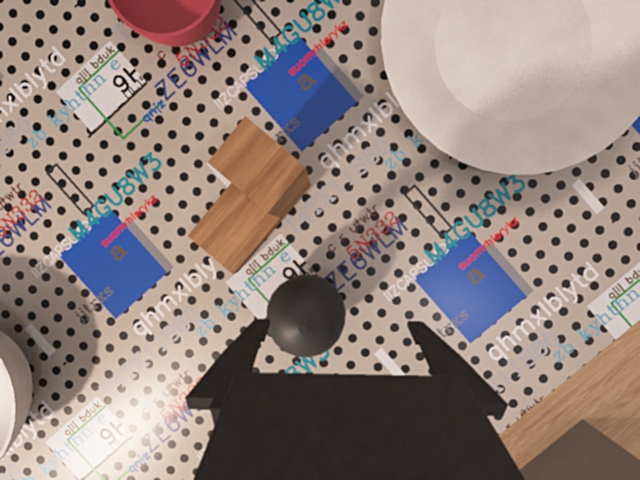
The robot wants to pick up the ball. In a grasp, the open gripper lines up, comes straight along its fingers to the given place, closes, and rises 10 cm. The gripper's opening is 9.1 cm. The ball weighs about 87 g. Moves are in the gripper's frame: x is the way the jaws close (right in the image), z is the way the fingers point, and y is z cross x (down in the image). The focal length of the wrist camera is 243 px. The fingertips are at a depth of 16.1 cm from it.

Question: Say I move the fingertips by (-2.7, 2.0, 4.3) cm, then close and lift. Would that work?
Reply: Yes

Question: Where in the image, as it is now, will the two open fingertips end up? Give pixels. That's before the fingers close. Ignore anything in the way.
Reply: (251, 304) and (356, 306)

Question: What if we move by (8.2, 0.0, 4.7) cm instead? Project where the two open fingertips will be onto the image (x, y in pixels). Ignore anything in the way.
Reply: (378, 284) and (488, 285)

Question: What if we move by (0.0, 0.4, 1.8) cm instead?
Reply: (275, 308) and (398, 309)

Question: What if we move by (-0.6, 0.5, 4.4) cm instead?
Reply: (273, 289) and (382, 291)

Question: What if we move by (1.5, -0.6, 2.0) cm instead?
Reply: (295, 295) and (419, 296)
